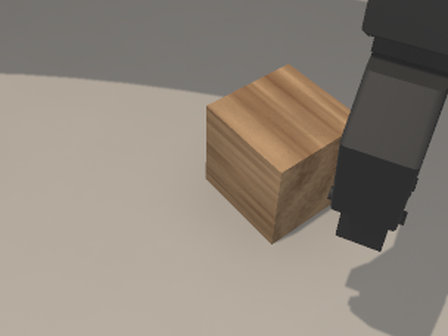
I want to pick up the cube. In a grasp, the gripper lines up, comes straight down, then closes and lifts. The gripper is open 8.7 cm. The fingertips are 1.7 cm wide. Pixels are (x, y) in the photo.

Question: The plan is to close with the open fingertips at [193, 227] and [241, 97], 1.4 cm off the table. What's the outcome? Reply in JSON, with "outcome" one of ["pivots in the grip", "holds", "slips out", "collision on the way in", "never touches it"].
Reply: {"outcome": "slips out"}
